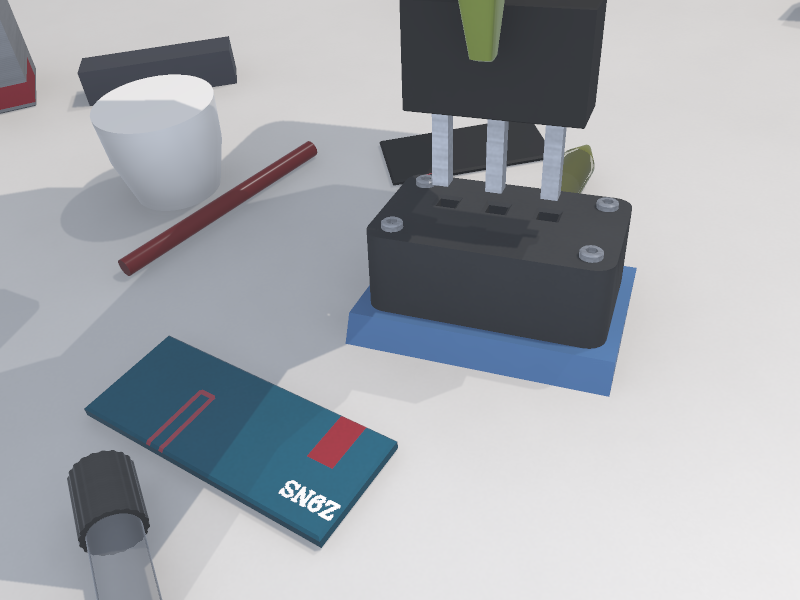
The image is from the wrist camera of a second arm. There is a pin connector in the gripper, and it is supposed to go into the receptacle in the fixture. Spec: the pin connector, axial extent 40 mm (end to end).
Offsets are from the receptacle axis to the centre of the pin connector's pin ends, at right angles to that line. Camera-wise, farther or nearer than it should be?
Nearer
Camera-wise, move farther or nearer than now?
Farther
